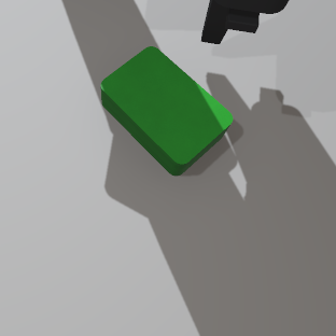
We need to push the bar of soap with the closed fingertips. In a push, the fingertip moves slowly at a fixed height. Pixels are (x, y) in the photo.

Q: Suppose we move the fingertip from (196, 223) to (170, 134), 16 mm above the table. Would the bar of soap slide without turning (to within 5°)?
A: Yes.
